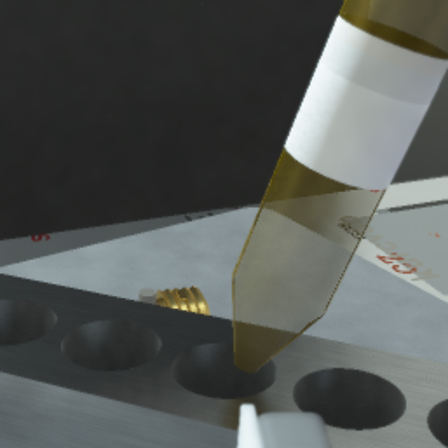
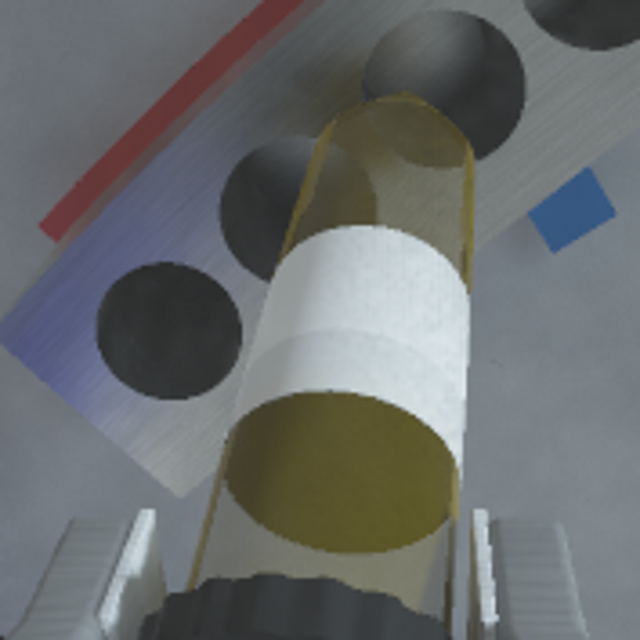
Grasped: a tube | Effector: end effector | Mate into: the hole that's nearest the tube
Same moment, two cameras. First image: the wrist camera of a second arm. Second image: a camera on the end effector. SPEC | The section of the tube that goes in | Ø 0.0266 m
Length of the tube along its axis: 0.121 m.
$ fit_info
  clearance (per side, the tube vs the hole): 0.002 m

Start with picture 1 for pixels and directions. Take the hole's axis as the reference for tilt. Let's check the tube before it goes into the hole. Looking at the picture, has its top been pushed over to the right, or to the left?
Right
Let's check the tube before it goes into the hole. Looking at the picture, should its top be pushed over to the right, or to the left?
Left
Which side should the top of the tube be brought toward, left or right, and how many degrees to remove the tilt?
Left, 18°
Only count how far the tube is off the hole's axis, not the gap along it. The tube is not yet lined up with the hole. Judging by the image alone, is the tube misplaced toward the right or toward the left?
Toward the right
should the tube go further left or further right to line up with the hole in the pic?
further left
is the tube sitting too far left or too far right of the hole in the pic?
too far right
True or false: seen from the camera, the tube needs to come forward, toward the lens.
False
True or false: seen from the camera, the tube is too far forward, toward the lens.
True
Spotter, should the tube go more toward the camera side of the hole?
No
